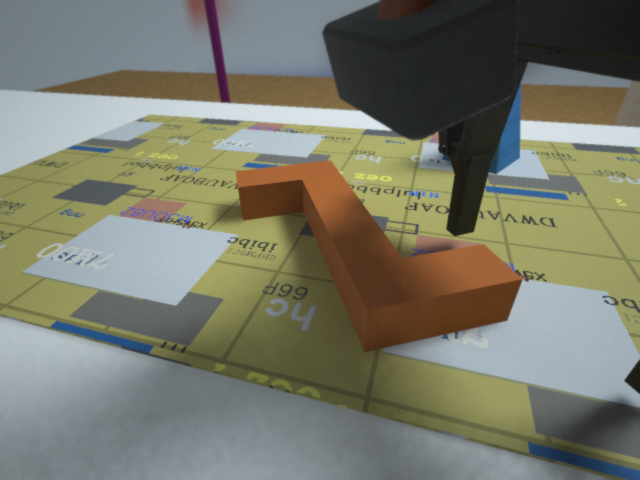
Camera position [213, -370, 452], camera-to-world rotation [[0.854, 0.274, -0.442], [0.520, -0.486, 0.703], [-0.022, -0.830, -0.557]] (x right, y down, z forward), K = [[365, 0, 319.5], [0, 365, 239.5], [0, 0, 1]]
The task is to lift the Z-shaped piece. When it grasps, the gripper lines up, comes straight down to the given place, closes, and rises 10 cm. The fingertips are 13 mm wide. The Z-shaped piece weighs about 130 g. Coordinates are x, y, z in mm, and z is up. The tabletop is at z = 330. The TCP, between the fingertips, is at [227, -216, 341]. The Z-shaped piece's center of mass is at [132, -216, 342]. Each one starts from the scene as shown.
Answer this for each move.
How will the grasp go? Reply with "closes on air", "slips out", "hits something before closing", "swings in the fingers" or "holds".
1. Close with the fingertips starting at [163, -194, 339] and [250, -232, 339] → slips out
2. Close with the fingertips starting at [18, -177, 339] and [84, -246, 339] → holds
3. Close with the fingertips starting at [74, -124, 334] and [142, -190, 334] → closes on air
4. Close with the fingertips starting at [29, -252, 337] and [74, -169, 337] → hits something before closing
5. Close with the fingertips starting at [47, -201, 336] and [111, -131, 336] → hits something before closing
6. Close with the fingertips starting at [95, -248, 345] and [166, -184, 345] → holds
